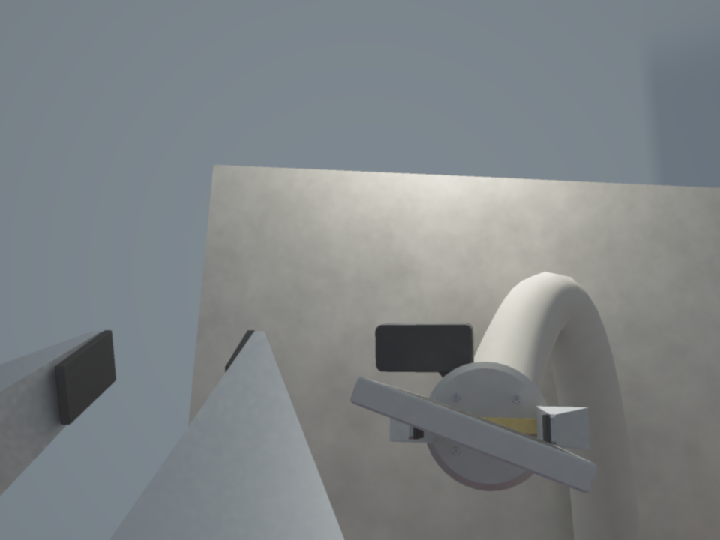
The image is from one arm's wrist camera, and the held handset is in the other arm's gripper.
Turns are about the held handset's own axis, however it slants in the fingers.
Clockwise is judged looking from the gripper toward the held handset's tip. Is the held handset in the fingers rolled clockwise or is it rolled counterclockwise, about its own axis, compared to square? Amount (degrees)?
counterclockwise, 18.8°
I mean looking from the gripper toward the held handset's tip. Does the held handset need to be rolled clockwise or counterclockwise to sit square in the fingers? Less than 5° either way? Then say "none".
clockwise
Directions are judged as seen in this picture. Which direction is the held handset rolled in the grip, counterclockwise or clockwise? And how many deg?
clockwise, 18.8°
